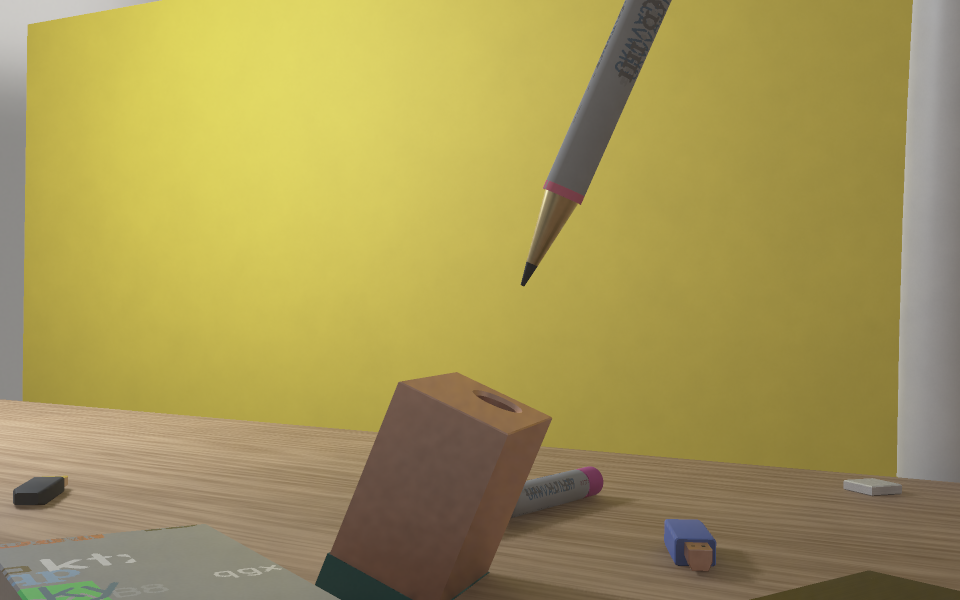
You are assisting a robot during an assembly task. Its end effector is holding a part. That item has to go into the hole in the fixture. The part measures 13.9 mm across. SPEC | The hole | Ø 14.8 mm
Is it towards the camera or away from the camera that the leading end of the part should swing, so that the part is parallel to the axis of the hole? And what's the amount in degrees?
1 deg away
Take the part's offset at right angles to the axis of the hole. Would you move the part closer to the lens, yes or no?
Yes
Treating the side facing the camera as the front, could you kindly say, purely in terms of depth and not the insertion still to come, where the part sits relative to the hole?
Behind it
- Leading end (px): [522, 285]
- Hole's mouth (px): [497, 401]
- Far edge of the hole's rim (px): [498, 397]
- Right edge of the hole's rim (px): [518, 410]
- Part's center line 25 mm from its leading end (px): [552, 217]
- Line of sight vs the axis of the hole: 79 deg
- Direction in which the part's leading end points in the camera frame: [-0.40, 0.91, 0.10]
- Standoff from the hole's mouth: 36.4 mm
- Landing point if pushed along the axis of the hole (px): [481, 384]
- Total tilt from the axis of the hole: 2 deg
